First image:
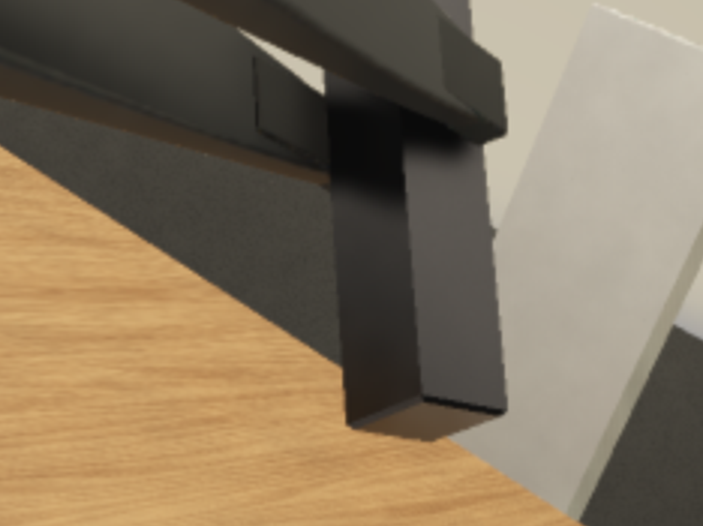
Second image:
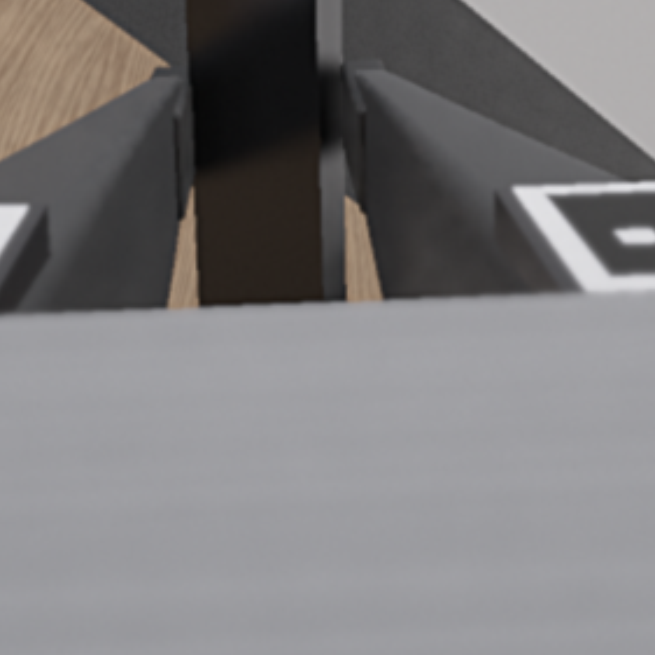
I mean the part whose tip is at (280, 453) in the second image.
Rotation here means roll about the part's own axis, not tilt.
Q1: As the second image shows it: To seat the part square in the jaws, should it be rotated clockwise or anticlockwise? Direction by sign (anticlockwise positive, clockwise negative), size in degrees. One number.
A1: 14
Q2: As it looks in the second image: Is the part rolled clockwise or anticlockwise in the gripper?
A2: clockwise
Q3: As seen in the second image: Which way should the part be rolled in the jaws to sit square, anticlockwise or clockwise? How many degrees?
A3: anticlockwise, 14 deg
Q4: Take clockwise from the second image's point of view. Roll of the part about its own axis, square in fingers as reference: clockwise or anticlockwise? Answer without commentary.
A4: clockwise
